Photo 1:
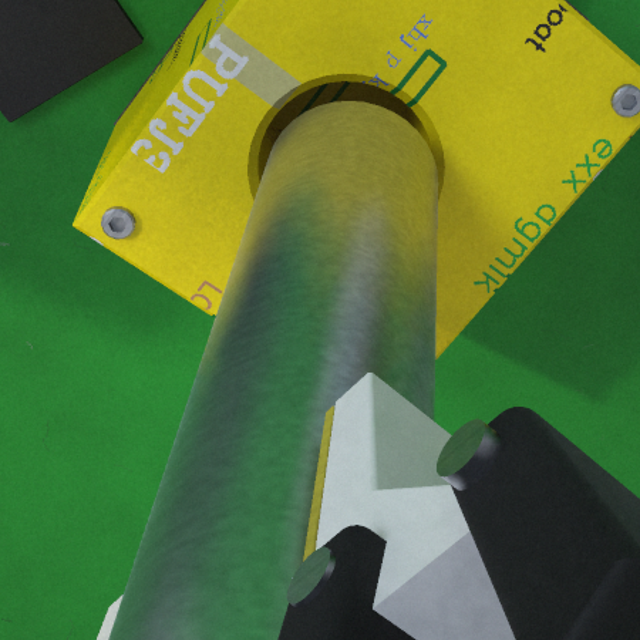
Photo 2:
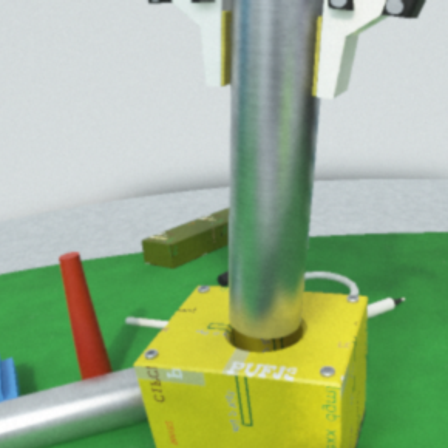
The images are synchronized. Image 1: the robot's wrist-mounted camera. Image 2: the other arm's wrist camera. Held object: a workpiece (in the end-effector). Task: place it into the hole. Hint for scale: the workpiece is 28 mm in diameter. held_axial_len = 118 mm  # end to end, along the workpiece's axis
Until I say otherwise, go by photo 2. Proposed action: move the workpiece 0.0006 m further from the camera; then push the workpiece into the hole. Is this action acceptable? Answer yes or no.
No. That move goes the wrong way. Swing the workpiece's tail end 7° to the left and 5° further from the camera, pivoting on its tip. Shift the workpiece 0.0006 m nearer to the camera. Then guide it straight in.
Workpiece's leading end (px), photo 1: (352, 183)
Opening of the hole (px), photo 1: (347, 171)
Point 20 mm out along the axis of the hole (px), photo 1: (353, 212)
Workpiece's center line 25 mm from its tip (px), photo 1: (340, 252)
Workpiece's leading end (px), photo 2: (264, 317)
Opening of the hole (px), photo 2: (265, 329)
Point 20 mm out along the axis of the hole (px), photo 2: (261, 284)
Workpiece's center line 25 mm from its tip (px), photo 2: (267, 260)
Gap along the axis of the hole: 0.0052 m
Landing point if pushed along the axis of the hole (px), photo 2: (266, 328)
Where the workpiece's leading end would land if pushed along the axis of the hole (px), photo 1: (350, 173)
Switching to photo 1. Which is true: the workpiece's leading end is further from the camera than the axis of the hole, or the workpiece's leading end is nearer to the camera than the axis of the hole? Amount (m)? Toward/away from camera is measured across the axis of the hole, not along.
0.0004 m further
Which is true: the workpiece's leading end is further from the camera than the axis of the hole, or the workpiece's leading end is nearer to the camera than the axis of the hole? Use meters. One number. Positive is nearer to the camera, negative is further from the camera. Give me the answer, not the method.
-0.0004
